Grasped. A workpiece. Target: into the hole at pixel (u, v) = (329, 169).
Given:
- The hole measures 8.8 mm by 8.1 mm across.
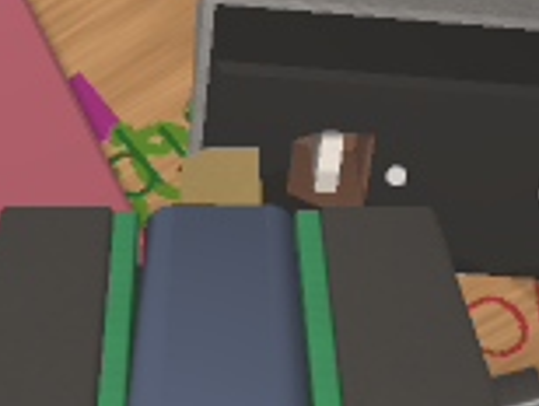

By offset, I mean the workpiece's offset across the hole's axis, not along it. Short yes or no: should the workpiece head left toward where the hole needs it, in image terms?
No
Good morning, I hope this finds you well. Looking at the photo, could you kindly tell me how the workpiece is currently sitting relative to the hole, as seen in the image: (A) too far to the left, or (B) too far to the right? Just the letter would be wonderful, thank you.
A
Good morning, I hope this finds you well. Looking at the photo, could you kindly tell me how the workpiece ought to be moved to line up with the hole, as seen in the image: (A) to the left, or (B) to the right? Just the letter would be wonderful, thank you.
B
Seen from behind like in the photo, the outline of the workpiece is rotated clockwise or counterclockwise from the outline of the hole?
counterclockwise
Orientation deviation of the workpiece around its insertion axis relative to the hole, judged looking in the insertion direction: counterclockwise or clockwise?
counterclockwise
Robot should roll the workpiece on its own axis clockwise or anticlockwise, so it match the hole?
clockwise
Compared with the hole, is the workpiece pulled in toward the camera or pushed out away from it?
Pulled in
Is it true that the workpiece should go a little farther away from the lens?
Yes
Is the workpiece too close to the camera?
Yes.
